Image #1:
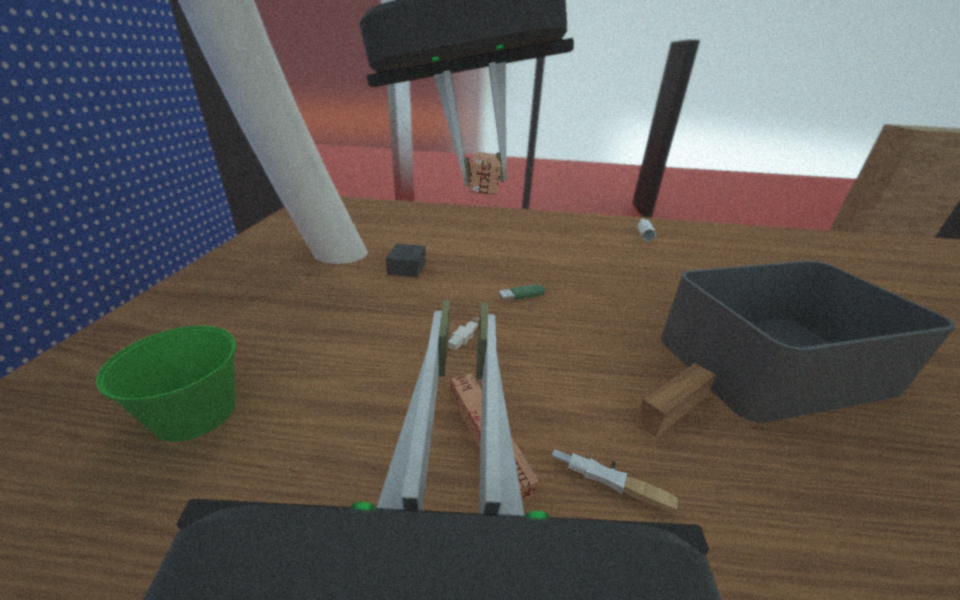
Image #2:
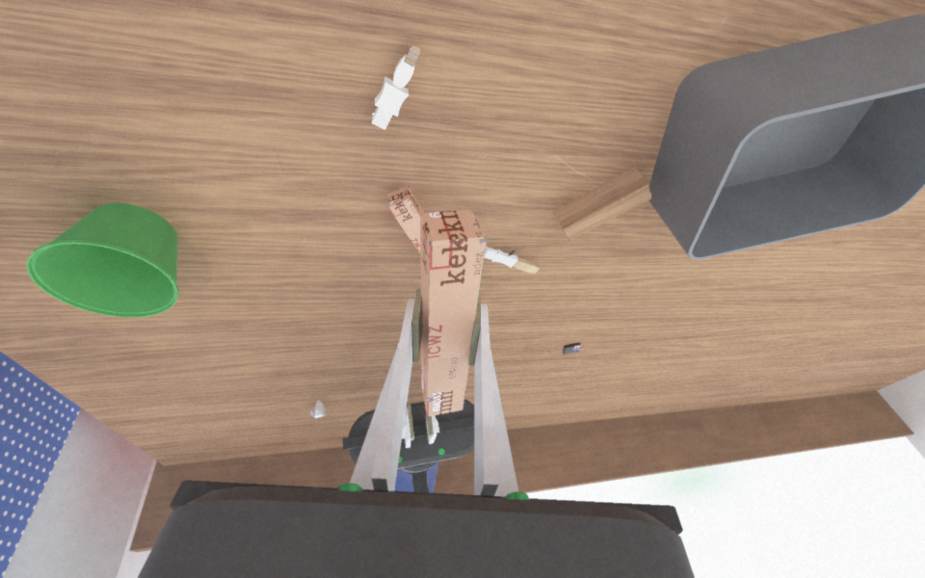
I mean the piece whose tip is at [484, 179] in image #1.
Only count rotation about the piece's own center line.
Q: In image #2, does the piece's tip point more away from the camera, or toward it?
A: Away
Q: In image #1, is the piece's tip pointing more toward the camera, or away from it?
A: Toward
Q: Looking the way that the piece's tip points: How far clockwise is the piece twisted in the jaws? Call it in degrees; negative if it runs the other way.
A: -15.1
